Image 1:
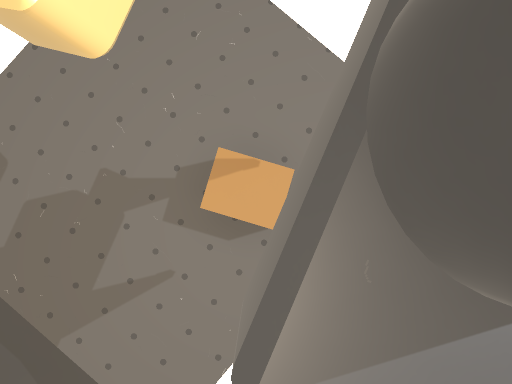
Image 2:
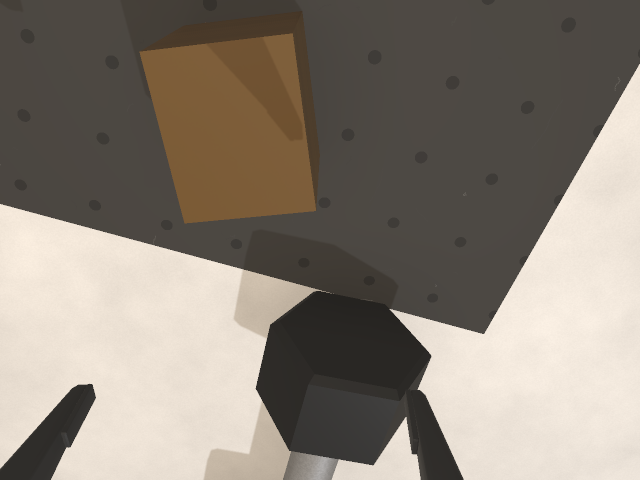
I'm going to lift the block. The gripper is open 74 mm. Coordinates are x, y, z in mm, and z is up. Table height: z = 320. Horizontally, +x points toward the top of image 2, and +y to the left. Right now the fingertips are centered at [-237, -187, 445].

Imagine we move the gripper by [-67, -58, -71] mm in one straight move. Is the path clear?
No

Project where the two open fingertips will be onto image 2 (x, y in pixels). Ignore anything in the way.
[333, 389] and [515, 393]

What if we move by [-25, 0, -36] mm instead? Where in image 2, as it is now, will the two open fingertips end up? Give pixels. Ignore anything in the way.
[153, 367] and [385, 371]

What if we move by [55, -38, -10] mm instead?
[243, 160] and [606, 164]
